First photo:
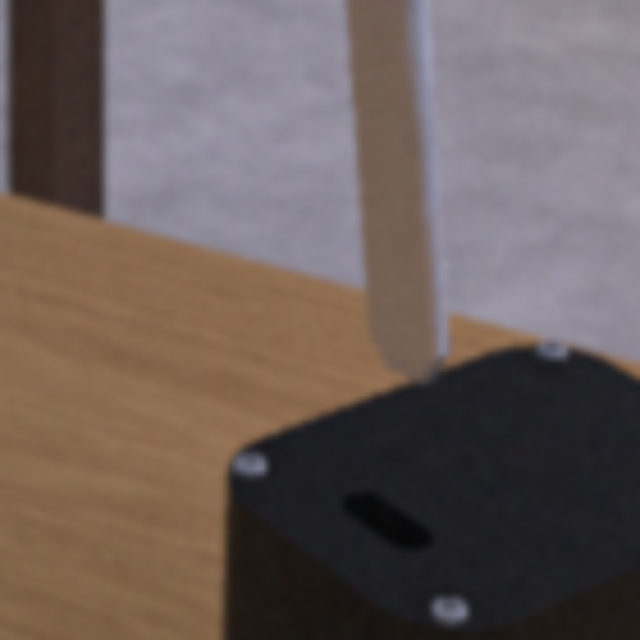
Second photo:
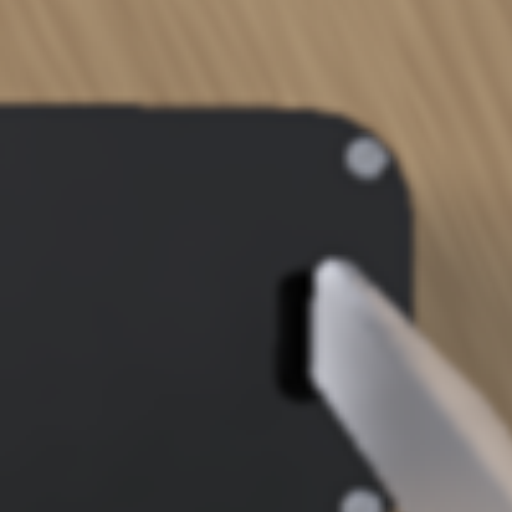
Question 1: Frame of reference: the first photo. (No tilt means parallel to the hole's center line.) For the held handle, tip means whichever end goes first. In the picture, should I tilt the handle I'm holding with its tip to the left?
Yes

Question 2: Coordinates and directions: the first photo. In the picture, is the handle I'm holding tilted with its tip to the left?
No

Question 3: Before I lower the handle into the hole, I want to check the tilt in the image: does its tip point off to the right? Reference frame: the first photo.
Yes

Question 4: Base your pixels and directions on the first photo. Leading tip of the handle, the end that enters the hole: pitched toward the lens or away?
Toward the lens

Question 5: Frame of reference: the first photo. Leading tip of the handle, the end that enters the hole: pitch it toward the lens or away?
Away

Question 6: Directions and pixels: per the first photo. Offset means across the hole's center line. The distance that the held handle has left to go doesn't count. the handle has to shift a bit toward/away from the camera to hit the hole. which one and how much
away, 1 mm

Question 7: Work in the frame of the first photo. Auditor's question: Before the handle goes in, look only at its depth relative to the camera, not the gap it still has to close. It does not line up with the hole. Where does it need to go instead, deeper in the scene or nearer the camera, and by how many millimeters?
Deeper in the scene, 1 mm

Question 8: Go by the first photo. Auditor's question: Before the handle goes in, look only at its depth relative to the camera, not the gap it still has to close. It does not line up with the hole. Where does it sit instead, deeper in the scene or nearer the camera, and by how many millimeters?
Nearer the camera, 1 mm

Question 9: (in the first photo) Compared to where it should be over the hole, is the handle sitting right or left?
right
